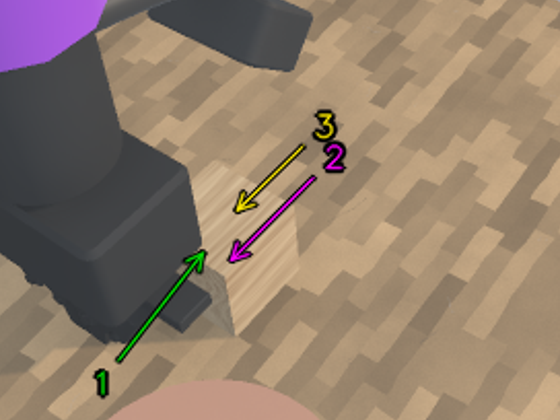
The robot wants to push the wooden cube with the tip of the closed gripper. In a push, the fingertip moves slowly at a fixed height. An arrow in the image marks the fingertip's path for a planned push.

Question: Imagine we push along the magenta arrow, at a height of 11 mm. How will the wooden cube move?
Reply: It slides along with almost no turn.
